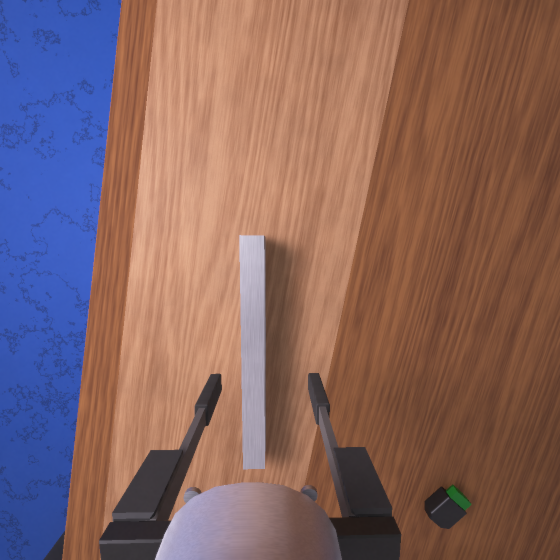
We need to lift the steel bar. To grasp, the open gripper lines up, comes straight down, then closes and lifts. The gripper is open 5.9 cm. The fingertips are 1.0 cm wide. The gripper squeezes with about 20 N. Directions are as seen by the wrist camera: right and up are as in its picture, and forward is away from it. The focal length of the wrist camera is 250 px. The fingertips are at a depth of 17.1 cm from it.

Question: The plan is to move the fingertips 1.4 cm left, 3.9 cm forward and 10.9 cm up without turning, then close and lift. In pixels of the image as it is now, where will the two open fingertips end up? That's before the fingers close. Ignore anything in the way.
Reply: [215, 233] and [286, 233]

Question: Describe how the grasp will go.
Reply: It swings in the fingers, since they grip too far from its center of mass.
